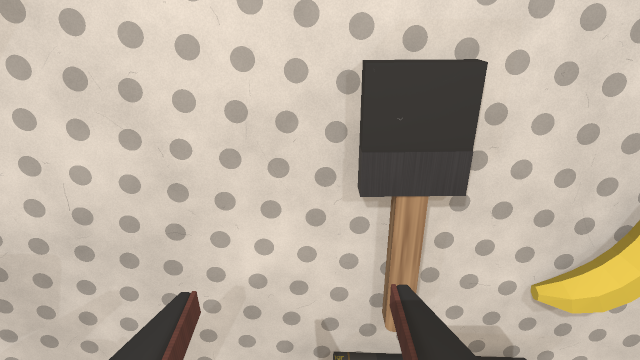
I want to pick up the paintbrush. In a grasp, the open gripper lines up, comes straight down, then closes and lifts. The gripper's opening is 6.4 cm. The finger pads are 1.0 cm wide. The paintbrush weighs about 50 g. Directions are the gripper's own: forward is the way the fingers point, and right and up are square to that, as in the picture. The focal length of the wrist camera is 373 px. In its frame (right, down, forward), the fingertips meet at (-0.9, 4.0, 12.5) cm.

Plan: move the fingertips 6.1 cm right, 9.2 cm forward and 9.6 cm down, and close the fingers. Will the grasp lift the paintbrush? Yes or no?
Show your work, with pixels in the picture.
Open fingertips: (353, 312) and (449, 308)
Their height above the table: 0.7 cm
Way in: clear.
The fingers overlap it by 0.5 cm from their tips.
Width at the pads: 1.7 cm
Once gripped, the pads press on it head-on.
Weight: about 50 g
Center of mass: (411, 182), 9.3 cm horizontally from the middle of where it's gripped
The pads can hold that.
Answer: Yes

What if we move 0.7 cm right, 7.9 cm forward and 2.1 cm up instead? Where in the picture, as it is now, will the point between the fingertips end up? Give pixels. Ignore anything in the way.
(313, 155)

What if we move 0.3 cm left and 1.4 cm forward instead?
(287, 272)

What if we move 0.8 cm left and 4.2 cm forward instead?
(281, 231)

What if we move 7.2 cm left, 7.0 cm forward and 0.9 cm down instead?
(162, 222)

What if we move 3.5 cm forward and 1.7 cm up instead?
(296, 205)

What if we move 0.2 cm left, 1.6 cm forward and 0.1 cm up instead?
(291, 267)

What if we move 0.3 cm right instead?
(304, 297)
